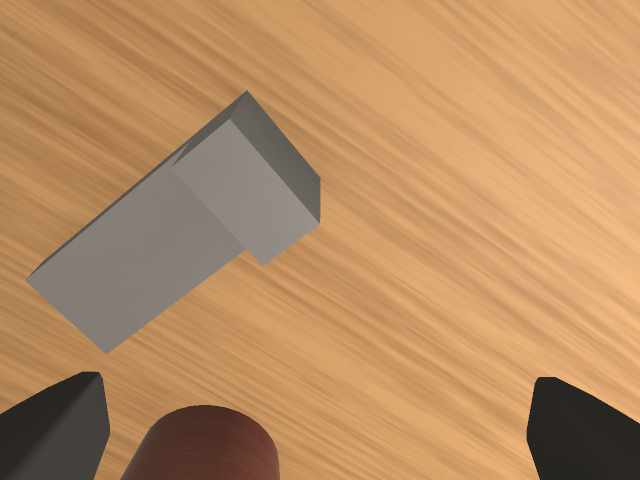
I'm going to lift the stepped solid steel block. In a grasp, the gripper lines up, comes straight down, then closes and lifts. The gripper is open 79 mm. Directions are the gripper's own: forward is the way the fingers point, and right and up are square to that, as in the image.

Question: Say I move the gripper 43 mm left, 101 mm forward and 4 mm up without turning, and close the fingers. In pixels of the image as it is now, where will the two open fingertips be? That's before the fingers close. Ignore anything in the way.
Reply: (72, 197) and (311, 200)

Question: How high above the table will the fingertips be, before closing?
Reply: 19 mm

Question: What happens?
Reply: A finger hits the stepped solid steel block on the way in.
